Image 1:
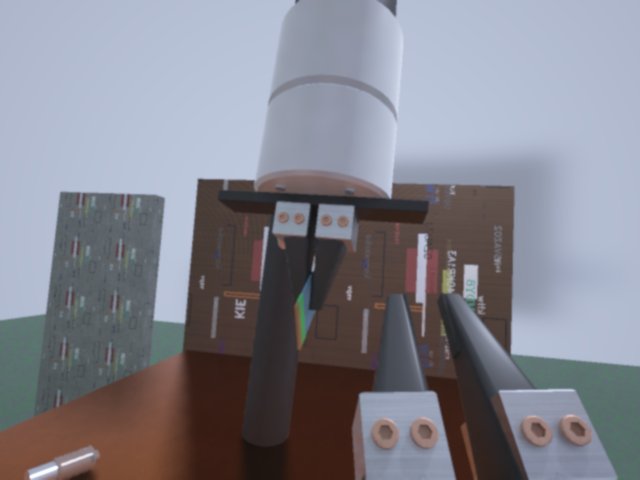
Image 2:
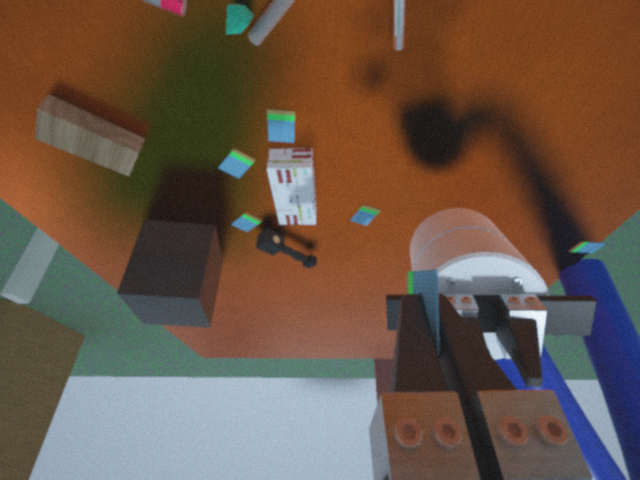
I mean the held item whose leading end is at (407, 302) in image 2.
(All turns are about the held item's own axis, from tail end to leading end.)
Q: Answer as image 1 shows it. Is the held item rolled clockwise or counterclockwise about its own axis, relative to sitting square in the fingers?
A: Counterclockwise

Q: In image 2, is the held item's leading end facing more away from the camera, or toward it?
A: Away

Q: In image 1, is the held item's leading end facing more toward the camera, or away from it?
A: Toward
